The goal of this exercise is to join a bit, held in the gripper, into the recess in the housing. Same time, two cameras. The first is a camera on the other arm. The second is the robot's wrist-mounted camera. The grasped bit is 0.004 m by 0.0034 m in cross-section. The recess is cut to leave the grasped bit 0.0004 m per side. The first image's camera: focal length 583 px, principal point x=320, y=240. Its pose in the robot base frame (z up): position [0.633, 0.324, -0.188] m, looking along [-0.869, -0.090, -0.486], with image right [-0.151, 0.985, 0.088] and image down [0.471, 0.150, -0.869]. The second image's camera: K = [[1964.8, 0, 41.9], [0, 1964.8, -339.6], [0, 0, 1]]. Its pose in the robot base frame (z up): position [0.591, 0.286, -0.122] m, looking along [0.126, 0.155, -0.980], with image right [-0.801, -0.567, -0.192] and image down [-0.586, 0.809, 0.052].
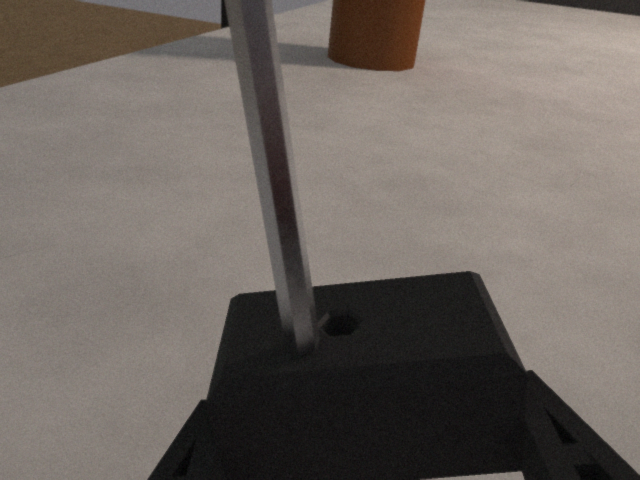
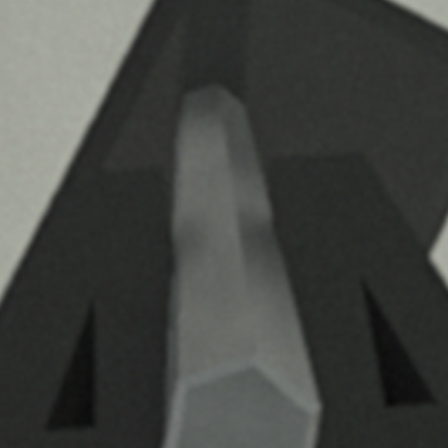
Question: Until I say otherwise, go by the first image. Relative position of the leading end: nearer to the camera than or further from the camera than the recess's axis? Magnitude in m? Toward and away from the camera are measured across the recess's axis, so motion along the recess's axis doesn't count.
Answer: 0.0037 m nearer
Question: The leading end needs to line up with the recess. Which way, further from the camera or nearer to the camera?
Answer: Further
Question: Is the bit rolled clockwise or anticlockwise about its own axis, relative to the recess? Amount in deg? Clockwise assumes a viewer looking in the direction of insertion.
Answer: 17° anticlockwise
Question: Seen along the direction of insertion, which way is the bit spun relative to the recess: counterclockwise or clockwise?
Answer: It's spun counterclockwise.
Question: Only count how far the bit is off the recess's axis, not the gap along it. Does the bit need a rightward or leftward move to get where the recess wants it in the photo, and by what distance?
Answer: Rightward, 4.5 mm
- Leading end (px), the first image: x=303, y=346
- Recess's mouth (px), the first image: x=339, y=322
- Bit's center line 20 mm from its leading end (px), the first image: x=277, y=181
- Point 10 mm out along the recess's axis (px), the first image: x=330, y=248
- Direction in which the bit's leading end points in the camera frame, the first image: [0.11, 0.88, 0.46]
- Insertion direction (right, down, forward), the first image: [0.11, 0.88, 0.46]
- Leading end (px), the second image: x=211, y=117
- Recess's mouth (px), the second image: x=240, y=220
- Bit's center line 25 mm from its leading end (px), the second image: x=217, y=185
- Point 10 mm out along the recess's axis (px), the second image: x=245, y=253
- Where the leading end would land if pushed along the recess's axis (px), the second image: x=211, y=117
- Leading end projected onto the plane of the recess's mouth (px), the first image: x=303, y=347
